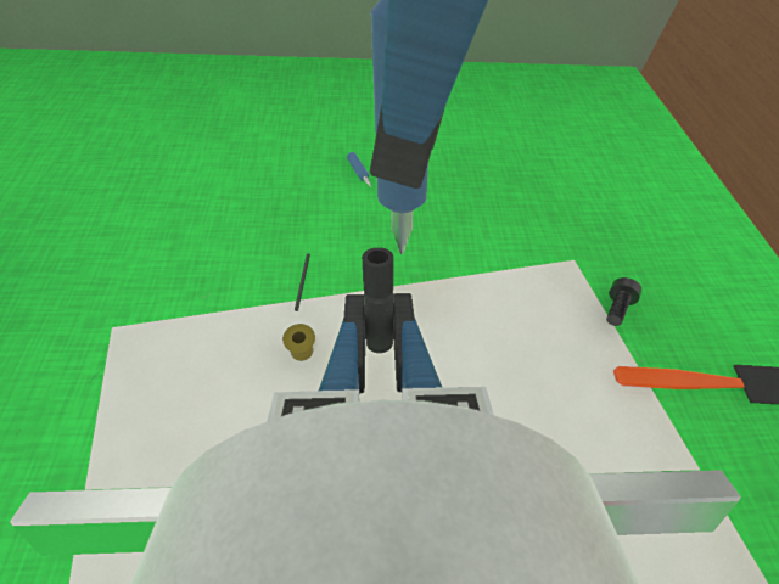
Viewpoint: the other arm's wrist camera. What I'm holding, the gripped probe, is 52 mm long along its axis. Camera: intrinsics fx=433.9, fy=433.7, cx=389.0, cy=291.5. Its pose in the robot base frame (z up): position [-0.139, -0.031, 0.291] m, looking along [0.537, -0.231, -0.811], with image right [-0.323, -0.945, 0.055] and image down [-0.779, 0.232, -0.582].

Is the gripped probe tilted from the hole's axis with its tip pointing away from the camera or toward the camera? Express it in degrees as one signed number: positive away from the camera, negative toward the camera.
1

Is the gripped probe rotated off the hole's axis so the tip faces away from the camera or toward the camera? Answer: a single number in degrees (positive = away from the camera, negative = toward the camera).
1

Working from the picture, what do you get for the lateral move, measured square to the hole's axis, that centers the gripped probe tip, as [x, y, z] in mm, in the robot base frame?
[2.9, 5.1, -0.5]

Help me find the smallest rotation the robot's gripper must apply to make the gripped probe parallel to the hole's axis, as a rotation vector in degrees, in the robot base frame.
[1, 1, 0]

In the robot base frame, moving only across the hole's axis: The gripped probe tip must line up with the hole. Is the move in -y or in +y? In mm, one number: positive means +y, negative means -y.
5.1

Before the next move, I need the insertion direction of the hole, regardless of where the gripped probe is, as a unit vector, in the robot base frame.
[-0.21, 0.02, -0.98]

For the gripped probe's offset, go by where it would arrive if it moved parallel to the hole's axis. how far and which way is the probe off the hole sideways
5.8 mm right

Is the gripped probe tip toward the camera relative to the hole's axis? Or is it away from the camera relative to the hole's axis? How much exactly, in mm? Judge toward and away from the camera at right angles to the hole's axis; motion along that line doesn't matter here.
1.1 mm toward

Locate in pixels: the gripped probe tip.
[401, 253]

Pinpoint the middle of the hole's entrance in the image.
[377, 257]

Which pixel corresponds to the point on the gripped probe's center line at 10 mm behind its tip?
[401, 218]

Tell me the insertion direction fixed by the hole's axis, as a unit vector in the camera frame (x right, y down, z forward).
[0.00, 0.74, 0.67]

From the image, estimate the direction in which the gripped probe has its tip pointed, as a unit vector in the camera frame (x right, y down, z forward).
[0.01, 0.73, 0.69]

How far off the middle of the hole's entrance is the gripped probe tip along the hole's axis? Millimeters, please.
2.0 mm

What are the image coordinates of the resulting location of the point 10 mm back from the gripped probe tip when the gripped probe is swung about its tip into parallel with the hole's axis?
[402, 218]

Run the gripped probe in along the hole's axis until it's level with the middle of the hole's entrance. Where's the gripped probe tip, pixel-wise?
[401, 259]
